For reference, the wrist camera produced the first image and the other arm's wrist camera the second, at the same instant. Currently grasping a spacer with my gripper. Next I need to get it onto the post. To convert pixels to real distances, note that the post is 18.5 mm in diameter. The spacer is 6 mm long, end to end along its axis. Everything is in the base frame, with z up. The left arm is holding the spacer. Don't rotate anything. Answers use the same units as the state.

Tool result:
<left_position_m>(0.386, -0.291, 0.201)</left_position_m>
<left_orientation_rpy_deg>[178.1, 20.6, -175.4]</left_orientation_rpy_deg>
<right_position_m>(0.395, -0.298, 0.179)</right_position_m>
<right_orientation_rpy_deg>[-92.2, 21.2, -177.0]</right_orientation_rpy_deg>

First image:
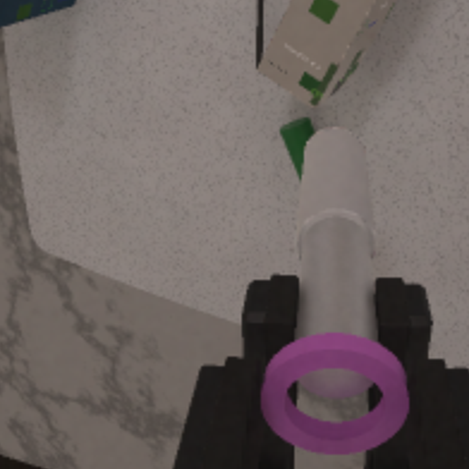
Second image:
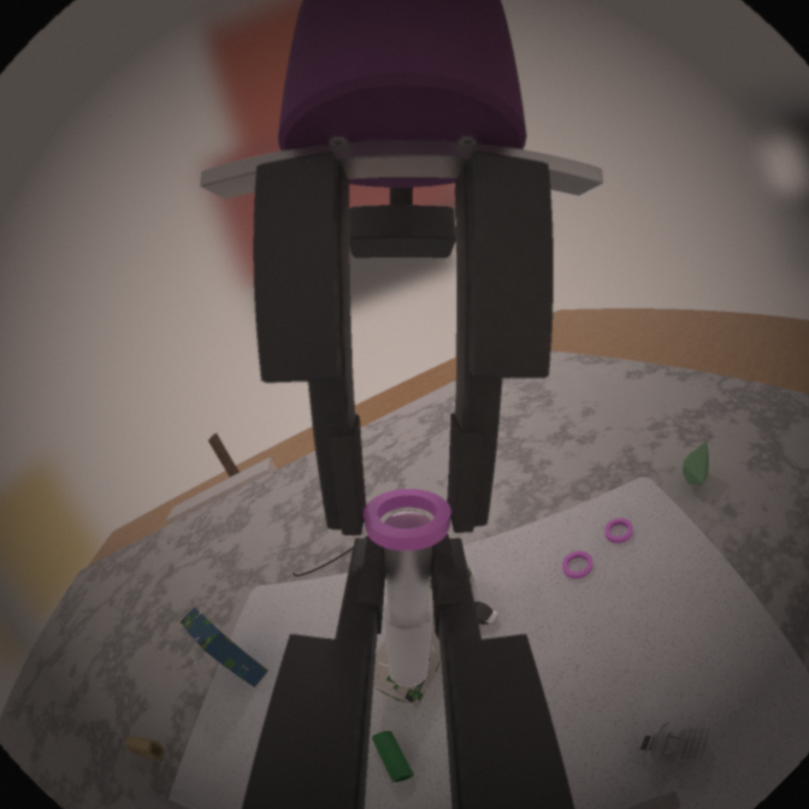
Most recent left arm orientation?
[178.1, 20.6, -175.4]
